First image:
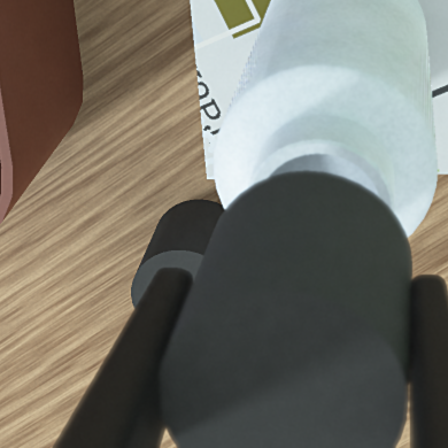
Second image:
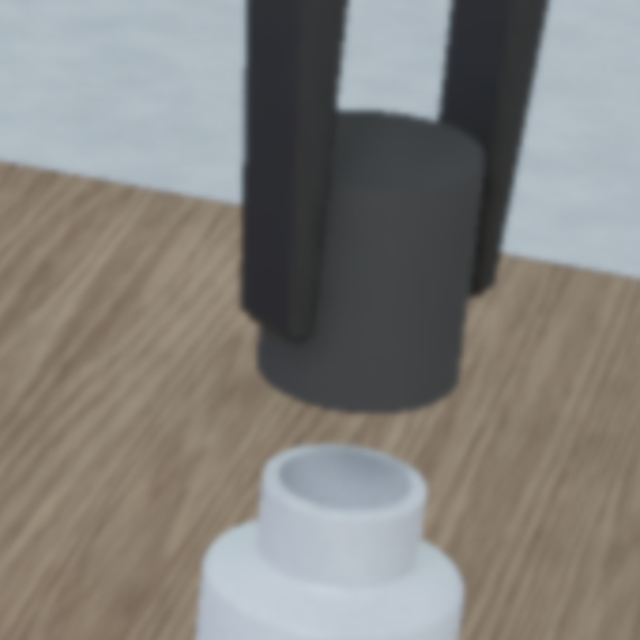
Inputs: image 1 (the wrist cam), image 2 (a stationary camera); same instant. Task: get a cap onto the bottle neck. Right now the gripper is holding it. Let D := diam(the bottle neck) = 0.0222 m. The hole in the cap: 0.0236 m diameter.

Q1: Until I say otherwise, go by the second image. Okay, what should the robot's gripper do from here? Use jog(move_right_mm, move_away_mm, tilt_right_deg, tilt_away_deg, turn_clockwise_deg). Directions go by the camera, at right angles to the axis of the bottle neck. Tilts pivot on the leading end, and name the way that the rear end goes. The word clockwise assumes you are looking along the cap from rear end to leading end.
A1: jog(0.1, 0.1, 1, 1, 0)
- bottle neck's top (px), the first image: (319, 210)
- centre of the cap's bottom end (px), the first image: (310, 263)
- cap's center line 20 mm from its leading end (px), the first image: (294, 343)
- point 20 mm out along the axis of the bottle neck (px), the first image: (309, 275)
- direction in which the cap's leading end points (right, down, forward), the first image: [0.04, -0.37, 0.93]
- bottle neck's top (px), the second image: (345, 479)
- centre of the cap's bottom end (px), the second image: (357, 369)
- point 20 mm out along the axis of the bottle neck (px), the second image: (361, 345)
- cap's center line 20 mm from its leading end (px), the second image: (370, 231)
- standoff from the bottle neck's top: 16.5 mm
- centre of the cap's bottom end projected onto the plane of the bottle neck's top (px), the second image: (344, 479)
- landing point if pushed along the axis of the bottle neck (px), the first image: (318, 210)
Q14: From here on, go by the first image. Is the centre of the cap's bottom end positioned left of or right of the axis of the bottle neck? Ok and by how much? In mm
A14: 0.1 mm left
